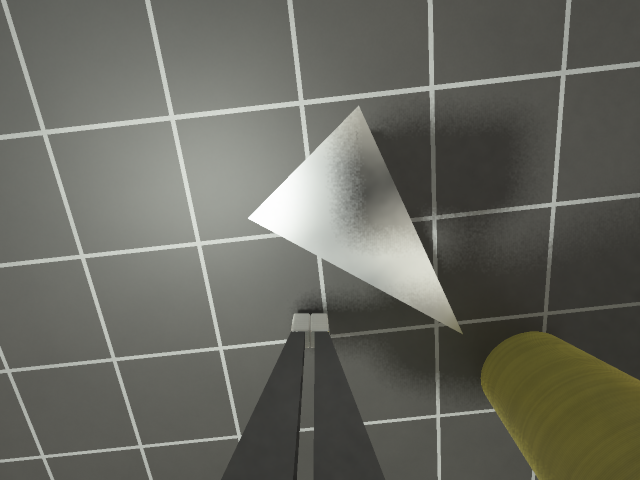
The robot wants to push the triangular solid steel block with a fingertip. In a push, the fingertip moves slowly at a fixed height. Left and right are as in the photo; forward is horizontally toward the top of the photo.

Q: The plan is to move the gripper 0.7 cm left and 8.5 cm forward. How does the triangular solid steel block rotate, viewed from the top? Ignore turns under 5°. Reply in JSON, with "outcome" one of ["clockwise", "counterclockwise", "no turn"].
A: {"outcome": "clockwise"}

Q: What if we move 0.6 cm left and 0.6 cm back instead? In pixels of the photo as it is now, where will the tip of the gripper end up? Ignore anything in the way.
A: [297, 333]
